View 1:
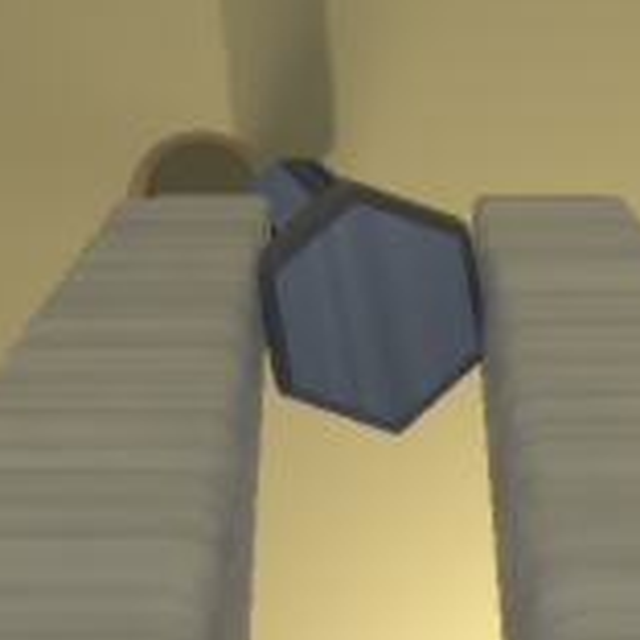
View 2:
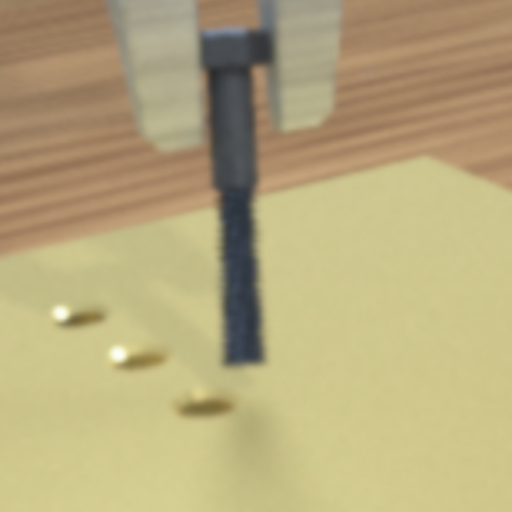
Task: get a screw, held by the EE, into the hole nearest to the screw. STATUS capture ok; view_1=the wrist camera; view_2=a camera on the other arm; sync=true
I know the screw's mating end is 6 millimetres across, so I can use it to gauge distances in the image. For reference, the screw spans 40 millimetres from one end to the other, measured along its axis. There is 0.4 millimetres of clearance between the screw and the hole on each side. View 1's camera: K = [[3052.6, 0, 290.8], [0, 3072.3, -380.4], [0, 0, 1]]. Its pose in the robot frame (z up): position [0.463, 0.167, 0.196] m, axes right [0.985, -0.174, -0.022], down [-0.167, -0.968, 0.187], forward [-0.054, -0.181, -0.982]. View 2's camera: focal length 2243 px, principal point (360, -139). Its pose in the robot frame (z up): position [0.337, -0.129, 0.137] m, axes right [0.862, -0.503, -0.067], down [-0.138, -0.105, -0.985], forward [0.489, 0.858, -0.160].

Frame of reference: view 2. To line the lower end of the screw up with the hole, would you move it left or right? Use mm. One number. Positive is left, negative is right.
5.1
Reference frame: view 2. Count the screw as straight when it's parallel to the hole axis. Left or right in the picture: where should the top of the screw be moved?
Left
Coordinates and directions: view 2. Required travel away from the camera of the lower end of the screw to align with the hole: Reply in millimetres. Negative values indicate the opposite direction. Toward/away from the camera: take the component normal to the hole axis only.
-2.3
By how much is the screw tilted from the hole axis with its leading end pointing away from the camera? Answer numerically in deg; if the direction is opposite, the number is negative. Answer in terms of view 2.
-17
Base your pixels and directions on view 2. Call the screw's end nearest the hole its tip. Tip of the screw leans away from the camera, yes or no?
No
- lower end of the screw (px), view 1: (296, 210)
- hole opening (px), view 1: (201, 201)
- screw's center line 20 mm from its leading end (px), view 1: (331, 254)
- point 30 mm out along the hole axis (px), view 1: (169, 438)
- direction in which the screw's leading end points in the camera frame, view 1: [-0.08, 0.08, 0.99]
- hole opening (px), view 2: (205, 403)
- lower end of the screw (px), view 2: (244, 364)
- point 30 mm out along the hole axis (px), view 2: (185, 162)
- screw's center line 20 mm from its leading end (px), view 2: (236, 197)
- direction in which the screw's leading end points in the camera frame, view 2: [0.06, 0.99, -0.13]
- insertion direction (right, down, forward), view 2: [0.07, 0.98, 0.16]
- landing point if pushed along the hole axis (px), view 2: (246, 391)
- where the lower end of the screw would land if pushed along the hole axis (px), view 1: (297, 187)
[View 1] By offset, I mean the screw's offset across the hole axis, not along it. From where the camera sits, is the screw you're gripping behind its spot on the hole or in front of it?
In front
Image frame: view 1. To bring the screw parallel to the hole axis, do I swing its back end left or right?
left
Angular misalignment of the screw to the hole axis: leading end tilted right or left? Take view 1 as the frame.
left
